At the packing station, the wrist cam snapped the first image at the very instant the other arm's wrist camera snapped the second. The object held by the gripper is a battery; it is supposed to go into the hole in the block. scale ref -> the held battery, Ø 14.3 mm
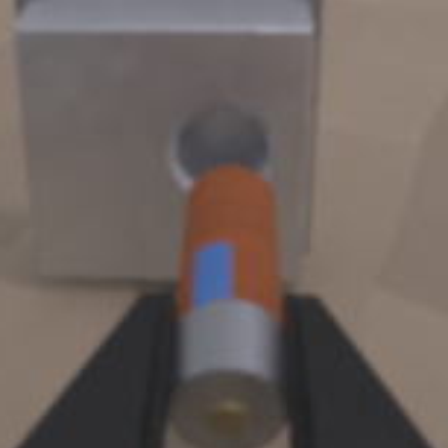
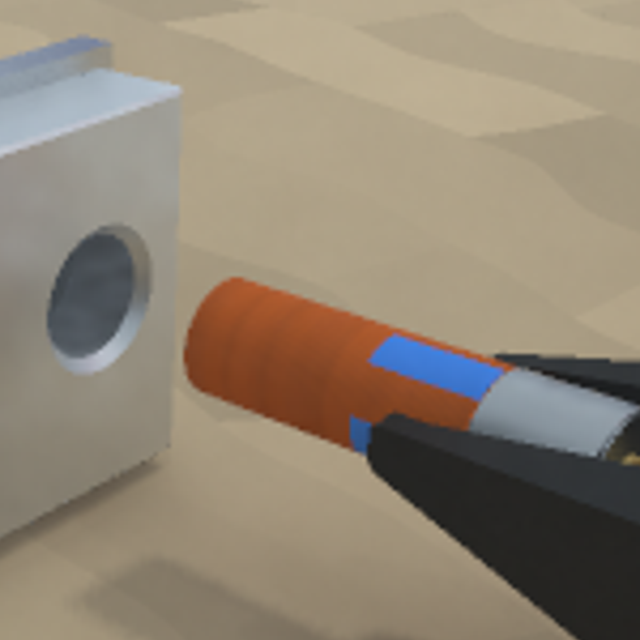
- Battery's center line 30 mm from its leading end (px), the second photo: (442,413)
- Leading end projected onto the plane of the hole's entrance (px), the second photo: (110,295)
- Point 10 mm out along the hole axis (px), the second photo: (162,322)
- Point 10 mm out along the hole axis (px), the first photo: (221,181)
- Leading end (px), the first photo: (231,203)

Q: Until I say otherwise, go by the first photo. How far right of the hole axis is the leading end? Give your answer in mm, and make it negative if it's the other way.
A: 2
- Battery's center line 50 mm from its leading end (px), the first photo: (227,415)
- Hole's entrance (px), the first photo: (221,154)
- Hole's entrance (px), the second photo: (101,300)
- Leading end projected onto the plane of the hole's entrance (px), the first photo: (231,154)
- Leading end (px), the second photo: (220,335)

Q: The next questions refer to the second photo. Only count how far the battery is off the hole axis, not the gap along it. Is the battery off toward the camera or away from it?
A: away

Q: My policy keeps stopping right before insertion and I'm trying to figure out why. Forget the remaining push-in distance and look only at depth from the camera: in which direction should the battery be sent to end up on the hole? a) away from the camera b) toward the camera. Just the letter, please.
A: b
